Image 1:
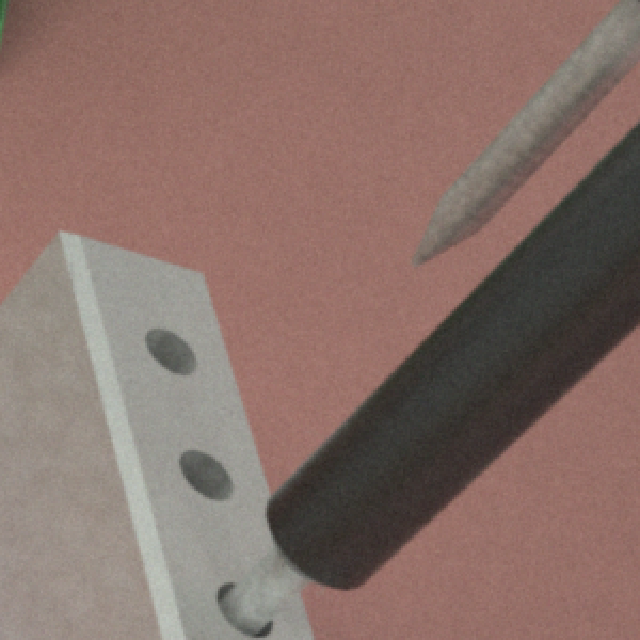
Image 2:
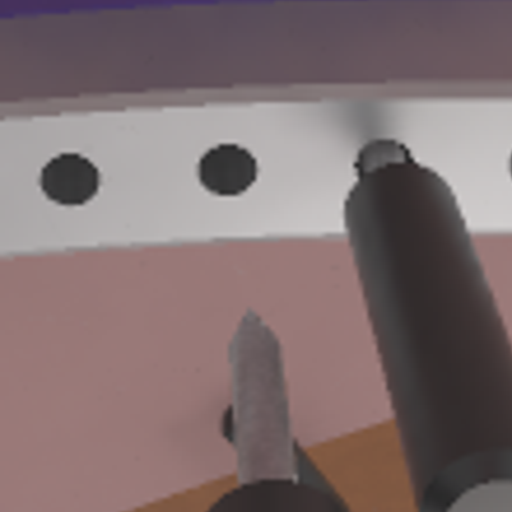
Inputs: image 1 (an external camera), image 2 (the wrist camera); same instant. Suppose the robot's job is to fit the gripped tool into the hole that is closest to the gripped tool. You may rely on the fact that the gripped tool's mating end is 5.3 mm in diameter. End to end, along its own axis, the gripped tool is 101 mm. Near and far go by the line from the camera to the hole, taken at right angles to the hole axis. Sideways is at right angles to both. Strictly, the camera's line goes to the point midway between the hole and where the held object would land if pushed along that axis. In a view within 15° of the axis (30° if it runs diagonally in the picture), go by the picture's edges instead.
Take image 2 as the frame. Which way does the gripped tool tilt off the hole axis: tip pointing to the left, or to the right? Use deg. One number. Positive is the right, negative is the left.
+1
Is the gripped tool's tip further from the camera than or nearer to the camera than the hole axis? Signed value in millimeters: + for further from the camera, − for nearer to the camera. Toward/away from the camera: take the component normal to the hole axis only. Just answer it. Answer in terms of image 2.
-0.8
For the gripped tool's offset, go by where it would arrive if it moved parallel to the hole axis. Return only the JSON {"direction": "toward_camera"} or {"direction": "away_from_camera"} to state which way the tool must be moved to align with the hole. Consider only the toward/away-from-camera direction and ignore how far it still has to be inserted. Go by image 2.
{"direction": "away_from_camera"}
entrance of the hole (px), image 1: (206, 475)
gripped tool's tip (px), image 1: (413, 265)
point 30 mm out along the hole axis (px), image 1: (367, 305)
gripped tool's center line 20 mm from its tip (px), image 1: (537, 130)
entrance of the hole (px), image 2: (227, 170)
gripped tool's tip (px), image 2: (250, 311)
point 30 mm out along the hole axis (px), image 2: (245, 286)
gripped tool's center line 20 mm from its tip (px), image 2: (261, 415)
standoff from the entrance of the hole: 36.9 mm
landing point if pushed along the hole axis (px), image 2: (227, 164)
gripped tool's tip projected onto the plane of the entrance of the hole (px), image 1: (212, 477)
